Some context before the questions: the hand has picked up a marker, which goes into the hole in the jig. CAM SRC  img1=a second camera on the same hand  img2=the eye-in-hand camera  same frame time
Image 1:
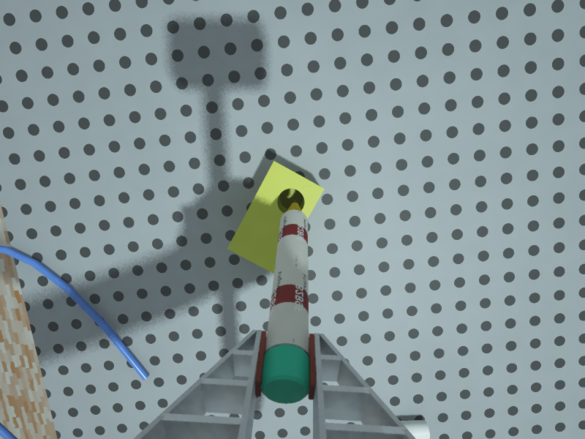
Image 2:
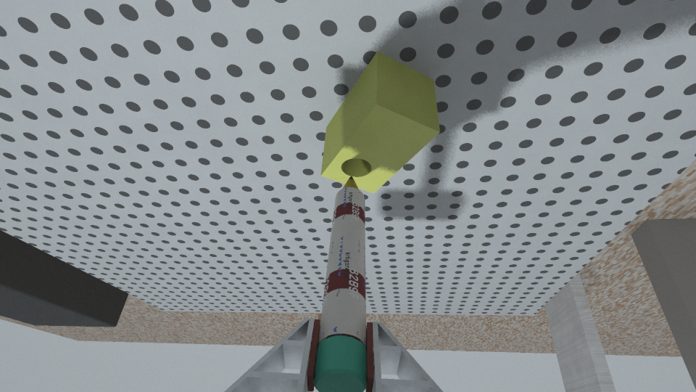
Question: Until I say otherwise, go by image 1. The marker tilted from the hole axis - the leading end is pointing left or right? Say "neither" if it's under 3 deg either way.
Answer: neither

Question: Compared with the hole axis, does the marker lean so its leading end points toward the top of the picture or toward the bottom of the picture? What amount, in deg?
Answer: Up, 24 deg

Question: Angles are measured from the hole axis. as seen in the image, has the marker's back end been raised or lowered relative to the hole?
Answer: it's been lowered.

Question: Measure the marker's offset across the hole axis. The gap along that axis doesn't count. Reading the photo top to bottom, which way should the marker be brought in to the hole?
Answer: Toward the bottom

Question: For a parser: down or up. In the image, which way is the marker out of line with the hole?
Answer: up
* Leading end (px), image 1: (295, 201)
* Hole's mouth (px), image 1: (290, 202)
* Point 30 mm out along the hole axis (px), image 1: (290, 206)
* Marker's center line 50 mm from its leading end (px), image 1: (292, 242)
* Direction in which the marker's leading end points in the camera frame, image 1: [0.03, -0.54, 0.84]
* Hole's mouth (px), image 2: (356, 168)
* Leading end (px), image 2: (351, 177)
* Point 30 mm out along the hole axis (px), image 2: (354, 206)
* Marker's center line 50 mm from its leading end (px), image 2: (348, 223)
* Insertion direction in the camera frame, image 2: [0.05, -0.84, 0.54]
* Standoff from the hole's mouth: 6.9 mm
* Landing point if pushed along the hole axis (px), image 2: (351, 169)
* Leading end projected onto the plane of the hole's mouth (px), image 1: (295, 200)
